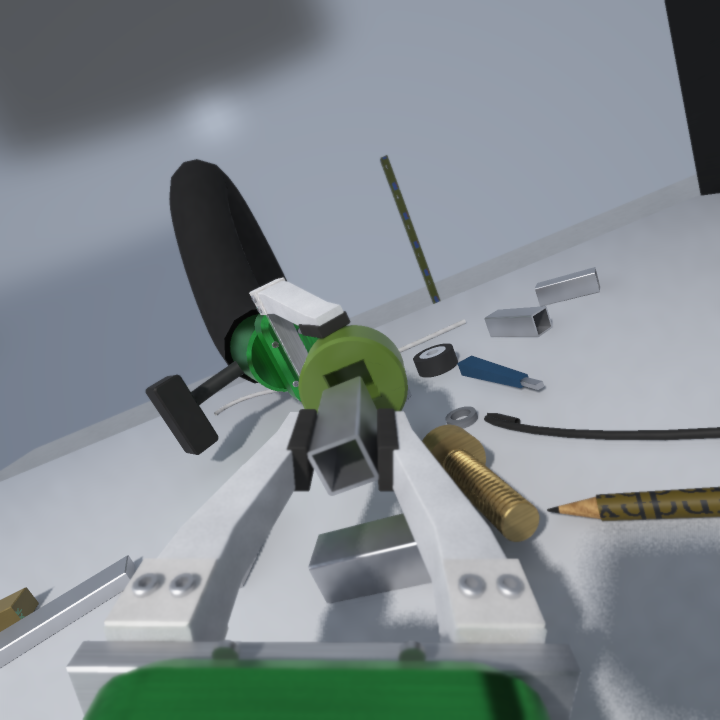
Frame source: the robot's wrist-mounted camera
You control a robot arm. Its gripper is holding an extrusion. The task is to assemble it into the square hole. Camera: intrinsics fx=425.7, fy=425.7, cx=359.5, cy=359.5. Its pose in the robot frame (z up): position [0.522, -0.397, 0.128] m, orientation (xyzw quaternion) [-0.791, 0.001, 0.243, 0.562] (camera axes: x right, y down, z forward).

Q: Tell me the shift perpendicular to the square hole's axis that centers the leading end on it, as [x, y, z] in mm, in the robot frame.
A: [0.5, 0.2, -0.2]

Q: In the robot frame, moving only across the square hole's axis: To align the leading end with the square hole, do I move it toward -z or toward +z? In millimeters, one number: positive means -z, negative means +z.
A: +0.2

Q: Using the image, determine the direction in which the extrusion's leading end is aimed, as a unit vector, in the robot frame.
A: [-0.25, 0.97, 0.06]

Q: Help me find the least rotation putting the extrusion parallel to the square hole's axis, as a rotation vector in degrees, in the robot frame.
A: [0, 0, 0]

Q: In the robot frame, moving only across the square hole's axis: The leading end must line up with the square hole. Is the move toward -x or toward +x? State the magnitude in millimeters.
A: +x, 0.5 mm

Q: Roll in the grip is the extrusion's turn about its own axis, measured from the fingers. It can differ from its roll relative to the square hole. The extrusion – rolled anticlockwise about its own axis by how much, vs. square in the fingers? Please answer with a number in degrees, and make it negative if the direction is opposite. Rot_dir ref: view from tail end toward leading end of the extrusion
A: +22.7
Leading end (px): (349, 401)
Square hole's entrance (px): (352, 386)
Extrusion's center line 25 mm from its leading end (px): (347, 427)
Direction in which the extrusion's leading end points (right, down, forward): [0.02, -0.34, 0.94]
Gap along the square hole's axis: 17.2 mm
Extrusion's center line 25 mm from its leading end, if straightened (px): (347, 427)
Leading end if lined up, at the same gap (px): (351, 401)
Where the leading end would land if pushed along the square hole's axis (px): (351, 386)
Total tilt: 0.0°
